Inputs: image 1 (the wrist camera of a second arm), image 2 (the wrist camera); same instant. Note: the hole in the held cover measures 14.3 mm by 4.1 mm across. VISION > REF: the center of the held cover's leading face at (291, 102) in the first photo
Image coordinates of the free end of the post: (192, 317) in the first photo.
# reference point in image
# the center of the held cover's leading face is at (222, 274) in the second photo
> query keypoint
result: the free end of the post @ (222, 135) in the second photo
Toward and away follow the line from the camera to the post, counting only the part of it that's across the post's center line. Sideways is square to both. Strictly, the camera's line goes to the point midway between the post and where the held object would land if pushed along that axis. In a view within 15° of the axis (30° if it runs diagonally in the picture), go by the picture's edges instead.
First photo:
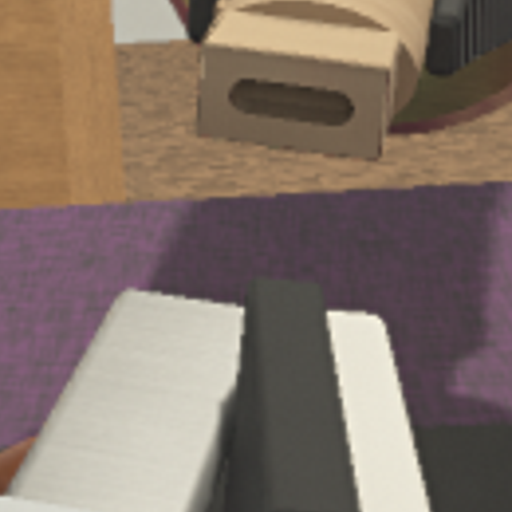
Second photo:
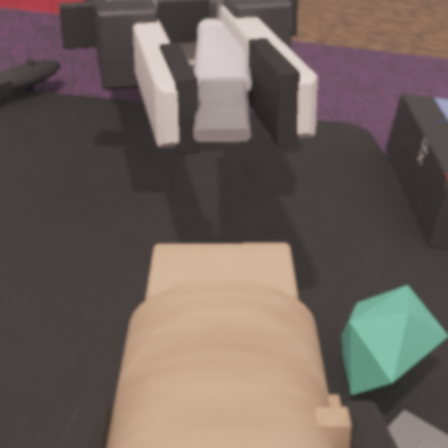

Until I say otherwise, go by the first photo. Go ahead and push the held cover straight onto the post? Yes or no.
Yes. It's lined up and straight, so guide it straight on.
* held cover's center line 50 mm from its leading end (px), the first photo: (336, 4)
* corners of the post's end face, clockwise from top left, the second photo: (193, 129), (250, 128), (250, 141), (194, 141)
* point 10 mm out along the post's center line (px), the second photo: (222, 150)
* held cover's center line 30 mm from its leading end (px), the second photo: (221, 389)
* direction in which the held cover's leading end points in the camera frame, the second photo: [0.03, -0.41, 0.91]
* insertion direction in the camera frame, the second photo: [0.03, -0.41, 0.91]
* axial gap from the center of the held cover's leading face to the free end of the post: 65.9 mm
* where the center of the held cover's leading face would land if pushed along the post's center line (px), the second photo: (222, 135)
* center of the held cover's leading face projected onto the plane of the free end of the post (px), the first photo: (192, 317)

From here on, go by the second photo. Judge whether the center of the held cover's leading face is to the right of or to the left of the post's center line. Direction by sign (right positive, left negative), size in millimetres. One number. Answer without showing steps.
0.0
